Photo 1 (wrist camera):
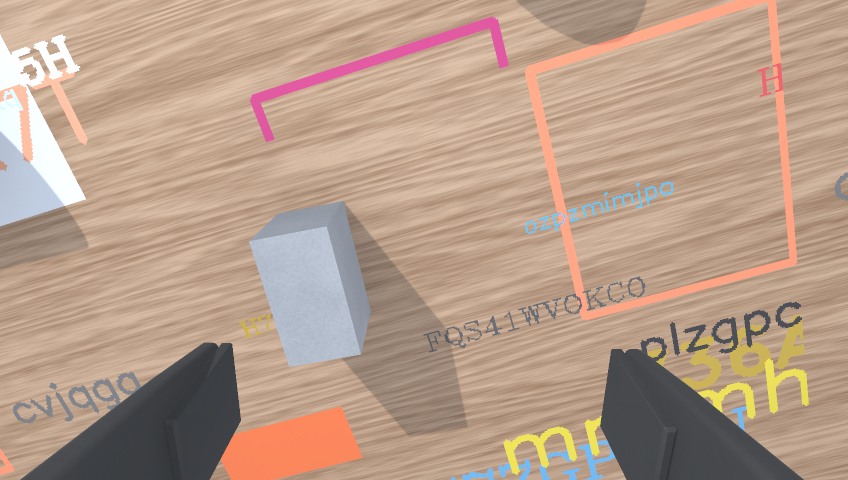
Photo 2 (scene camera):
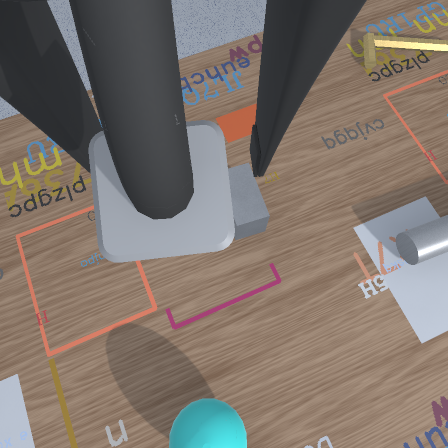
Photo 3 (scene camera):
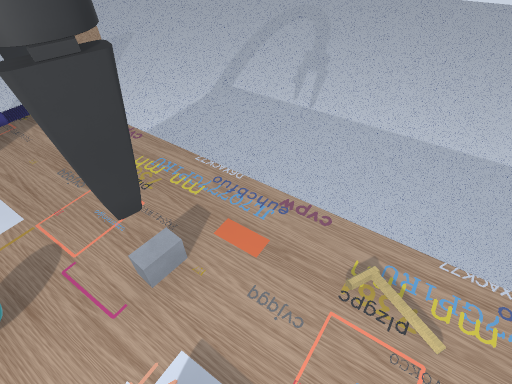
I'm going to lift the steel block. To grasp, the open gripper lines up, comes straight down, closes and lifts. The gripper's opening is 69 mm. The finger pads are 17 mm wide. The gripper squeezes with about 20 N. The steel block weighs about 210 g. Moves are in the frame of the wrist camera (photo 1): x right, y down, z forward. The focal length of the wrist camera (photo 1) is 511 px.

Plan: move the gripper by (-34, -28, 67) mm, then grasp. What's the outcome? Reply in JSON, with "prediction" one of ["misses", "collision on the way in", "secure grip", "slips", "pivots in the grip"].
{"prediction": "secure grip"}

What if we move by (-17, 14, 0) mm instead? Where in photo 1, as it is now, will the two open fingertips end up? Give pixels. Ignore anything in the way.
(148, 457) and (515, 462)

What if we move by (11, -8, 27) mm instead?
(324, 316) and (611, 320)
